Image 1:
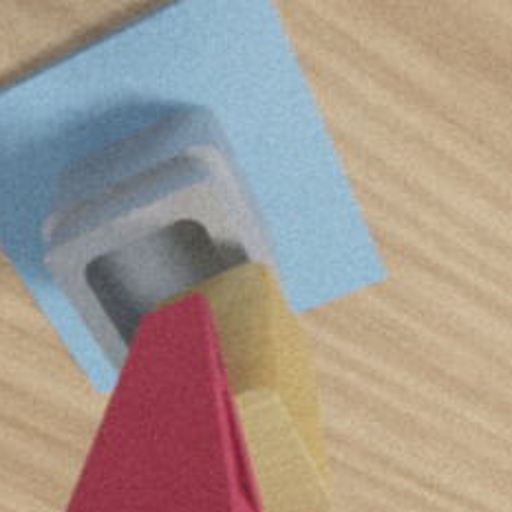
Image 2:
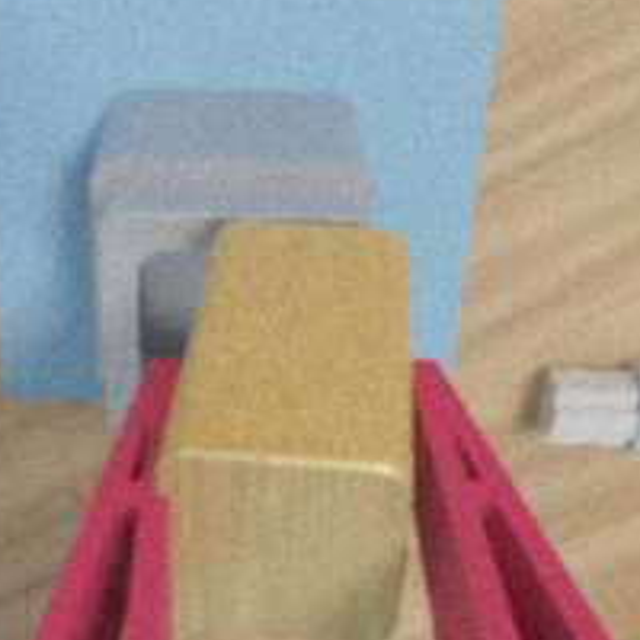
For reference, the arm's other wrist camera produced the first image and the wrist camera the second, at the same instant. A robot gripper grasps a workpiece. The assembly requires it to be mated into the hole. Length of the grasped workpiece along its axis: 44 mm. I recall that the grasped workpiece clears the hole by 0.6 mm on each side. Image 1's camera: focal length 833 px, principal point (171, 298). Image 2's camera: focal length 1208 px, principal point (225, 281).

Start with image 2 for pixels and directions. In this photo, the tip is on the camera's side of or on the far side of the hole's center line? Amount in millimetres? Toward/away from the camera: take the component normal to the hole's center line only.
camera's side, 8 mm

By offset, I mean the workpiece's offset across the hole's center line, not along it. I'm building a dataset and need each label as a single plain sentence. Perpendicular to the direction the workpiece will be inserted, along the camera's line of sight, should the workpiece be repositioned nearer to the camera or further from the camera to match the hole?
It should be repositioned further from the camera.

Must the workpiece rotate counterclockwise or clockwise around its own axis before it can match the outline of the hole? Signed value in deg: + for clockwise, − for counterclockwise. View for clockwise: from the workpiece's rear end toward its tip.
1

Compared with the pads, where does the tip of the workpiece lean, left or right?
right

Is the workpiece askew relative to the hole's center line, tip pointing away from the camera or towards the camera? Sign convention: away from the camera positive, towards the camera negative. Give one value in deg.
-2

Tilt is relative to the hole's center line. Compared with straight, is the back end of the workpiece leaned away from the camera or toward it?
Away from the camera

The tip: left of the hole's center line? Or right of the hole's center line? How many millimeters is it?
right, 10 mm

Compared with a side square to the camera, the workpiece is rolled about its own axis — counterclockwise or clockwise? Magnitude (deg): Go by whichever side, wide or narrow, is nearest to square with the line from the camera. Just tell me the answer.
counterclockwise, 4°

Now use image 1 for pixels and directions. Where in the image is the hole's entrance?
(166, 292)

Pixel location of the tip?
(232, 333)

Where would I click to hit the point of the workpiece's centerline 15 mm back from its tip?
(230, 373)

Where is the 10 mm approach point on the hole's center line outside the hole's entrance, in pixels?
(165, 319)

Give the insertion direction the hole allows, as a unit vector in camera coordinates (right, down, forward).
[0.00, -0.50, 0.87]

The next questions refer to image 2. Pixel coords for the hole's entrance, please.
(230, 332)

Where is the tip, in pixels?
(308, 304)

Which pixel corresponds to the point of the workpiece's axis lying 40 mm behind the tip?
(283, 524)

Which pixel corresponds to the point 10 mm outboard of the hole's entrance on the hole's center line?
(231, 373)

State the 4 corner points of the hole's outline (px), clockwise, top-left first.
(136, 248), (329, 252), (318, 408), (139, 405)

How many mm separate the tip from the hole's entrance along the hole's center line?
7 mm

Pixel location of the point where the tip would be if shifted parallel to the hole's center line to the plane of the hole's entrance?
(305, 275)

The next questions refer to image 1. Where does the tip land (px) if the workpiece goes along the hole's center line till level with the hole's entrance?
(229, 312)

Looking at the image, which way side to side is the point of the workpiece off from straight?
Right

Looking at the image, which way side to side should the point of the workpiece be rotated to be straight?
Left
